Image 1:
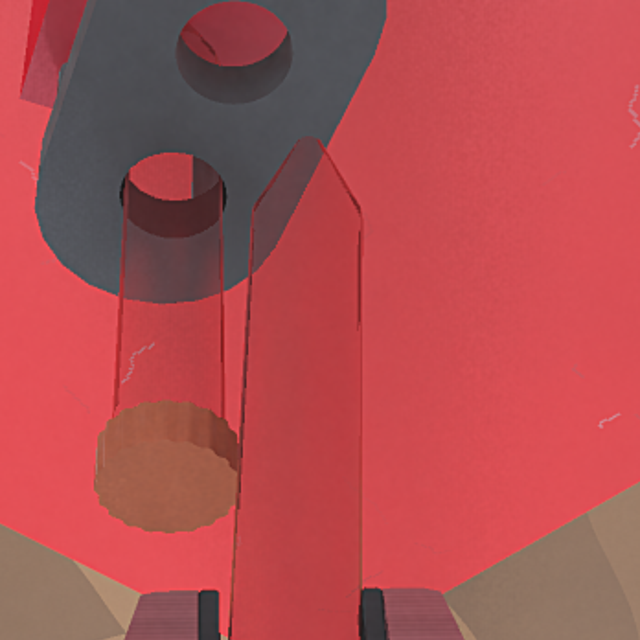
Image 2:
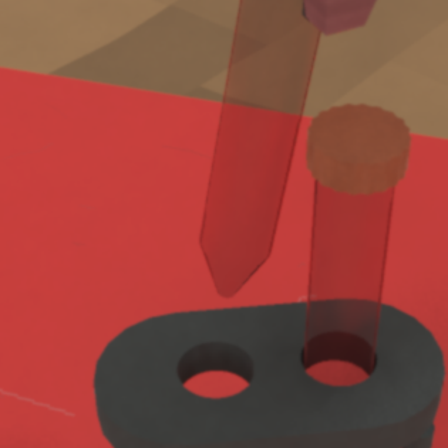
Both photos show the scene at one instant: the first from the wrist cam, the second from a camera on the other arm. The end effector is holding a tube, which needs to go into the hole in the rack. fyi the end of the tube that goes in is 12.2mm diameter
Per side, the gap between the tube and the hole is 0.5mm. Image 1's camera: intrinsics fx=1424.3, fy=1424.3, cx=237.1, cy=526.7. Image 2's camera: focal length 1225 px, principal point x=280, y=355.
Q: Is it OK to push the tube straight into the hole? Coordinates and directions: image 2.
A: Not yet. Tilt the tube's back end 9° to the left, pivoting on its leading end. Move the tube 1.8 mm to the left and 10.3 mm nearer to the camera. Then push it straight in.
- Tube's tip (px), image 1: x=308, y=146
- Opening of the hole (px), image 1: x=234, y=54
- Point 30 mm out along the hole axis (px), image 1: x=238, y=228
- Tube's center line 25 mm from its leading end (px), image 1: x=303, y=321
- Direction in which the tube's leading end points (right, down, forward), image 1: [0.05, -0.86, 0.51]
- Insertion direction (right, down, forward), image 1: [-0.02, -0.79, 0.62]
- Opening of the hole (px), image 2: x=216, y=368
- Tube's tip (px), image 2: x=226, y=292
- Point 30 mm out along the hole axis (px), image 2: x=214, y=233
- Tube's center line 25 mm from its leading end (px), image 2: x=249, y=175
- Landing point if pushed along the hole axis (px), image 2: x=226, y=327
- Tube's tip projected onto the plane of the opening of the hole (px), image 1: x=305, y=101
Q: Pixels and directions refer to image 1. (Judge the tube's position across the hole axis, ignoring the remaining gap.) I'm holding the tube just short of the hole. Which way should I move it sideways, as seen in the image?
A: Left.
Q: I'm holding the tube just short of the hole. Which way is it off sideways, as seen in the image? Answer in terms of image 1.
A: Right.
